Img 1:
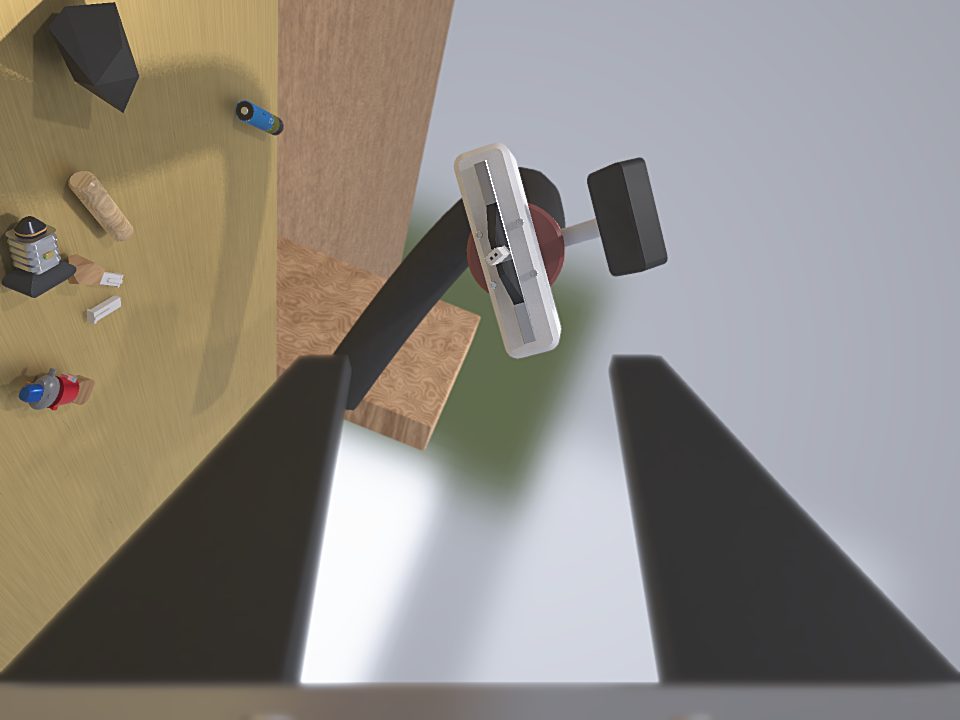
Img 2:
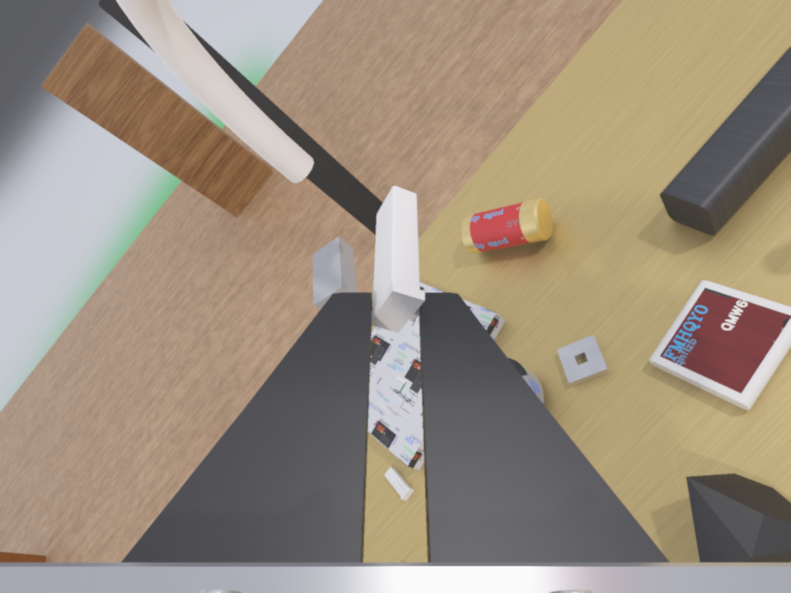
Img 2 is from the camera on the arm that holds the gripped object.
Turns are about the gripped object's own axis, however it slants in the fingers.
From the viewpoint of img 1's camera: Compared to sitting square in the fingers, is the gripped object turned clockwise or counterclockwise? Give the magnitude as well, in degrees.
counterclockwise, 25 degrees

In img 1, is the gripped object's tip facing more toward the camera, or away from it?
toward

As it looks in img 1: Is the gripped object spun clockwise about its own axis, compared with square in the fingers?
no
